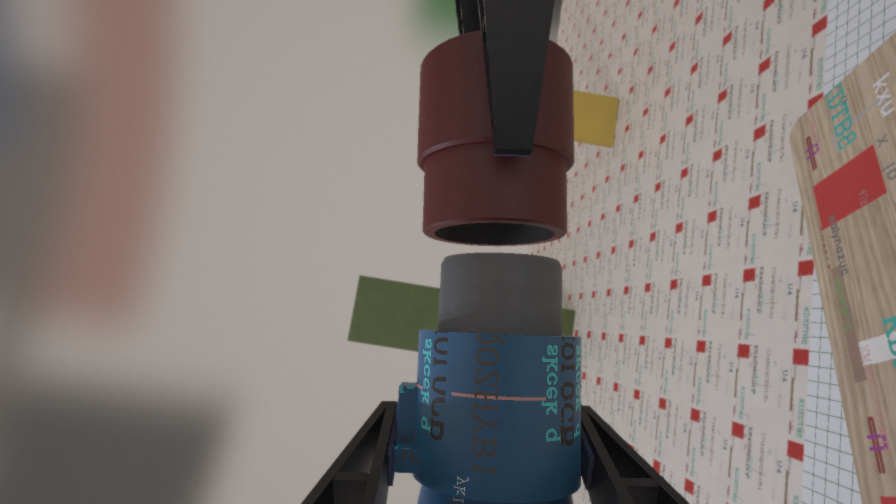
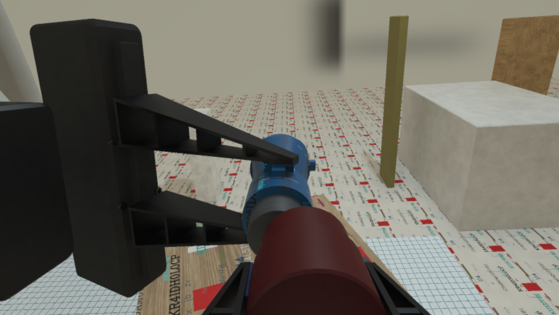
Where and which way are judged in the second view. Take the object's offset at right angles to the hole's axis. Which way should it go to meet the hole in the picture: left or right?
Right
